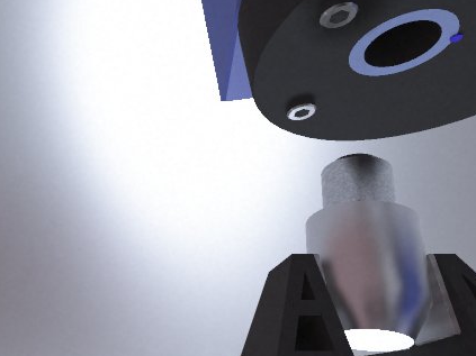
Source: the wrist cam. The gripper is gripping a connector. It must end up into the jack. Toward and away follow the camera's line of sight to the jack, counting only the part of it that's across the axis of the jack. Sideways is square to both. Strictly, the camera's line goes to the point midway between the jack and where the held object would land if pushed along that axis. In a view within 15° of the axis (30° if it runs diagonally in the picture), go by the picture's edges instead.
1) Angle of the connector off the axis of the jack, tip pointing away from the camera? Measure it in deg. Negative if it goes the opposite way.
+8.3
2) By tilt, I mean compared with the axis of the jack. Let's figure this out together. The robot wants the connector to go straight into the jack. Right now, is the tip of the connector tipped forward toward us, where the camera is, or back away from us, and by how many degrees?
Back away from us, 8.3 degrees.
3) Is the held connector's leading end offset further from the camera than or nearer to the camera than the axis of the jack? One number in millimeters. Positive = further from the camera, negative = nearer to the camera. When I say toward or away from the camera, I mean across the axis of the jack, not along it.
+9.2
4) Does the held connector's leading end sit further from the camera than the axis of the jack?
yes
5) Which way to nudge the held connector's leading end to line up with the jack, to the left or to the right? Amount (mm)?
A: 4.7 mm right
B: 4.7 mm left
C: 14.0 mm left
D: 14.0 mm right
D
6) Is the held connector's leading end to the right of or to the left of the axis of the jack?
left
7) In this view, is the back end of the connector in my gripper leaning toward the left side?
Yes
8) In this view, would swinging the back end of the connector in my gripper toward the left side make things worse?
Yes
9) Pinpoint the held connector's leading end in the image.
(355, 165)
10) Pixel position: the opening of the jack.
(401, 44)
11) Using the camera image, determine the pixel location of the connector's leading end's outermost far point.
(359, 176)
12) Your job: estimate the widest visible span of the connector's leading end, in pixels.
50
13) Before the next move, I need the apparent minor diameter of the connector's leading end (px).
23
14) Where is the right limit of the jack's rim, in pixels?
(441, 29)
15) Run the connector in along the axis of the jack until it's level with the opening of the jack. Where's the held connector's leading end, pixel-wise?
(333, 95)
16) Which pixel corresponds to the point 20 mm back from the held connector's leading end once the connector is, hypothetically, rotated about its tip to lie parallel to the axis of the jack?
(383, 255)
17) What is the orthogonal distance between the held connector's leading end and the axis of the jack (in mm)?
16.7
